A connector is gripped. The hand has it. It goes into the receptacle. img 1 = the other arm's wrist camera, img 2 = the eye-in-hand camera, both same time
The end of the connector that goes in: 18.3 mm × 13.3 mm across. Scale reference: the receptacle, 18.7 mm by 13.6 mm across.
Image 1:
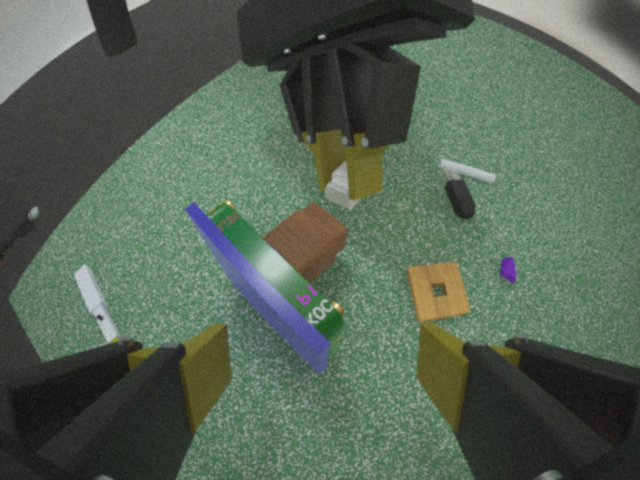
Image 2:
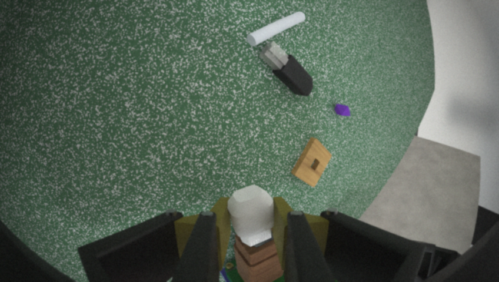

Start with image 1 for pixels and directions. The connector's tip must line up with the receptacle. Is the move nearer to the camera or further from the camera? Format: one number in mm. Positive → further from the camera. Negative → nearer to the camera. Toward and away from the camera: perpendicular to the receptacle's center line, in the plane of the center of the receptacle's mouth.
4
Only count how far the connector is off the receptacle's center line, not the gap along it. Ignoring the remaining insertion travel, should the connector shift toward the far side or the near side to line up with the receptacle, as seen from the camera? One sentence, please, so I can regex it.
It should shift toward the far side.
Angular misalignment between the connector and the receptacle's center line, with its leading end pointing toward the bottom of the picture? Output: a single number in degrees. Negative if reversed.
6
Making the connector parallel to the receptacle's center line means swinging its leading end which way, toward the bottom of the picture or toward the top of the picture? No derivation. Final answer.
up
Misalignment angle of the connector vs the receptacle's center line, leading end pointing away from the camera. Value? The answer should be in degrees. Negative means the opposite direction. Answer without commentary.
-3
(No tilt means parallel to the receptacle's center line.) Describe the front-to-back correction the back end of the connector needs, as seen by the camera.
Leaning toward the camera
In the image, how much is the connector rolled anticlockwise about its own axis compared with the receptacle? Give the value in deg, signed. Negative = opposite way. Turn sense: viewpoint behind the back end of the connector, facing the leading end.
-8
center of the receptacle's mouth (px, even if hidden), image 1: (329, 224)
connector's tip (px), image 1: (336, 196)
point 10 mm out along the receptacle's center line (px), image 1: (341, 214)
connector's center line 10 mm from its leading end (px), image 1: (346, 186)
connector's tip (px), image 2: (256, 234)
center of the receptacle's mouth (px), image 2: (259, 236)
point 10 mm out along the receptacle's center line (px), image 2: (259, 226)
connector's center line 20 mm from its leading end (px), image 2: (251, 210)
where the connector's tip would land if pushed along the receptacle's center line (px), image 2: (256, 248)
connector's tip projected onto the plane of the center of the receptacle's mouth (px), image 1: (321, 209)
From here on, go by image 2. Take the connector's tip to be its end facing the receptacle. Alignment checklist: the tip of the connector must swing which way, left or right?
left
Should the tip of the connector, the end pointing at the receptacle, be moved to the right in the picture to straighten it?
No
